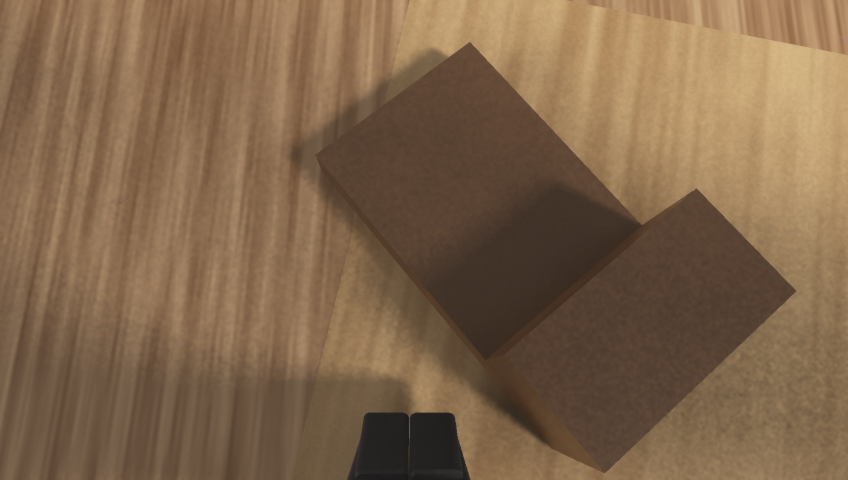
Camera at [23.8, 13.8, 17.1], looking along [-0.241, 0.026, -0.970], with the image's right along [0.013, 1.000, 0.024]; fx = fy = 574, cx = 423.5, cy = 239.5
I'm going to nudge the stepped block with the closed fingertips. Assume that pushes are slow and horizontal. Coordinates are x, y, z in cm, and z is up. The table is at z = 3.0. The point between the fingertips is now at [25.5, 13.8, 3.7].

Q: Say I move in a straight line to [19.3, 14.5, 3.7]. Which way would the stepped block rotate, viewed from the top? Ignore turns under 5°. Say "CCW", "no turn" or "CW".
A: CW
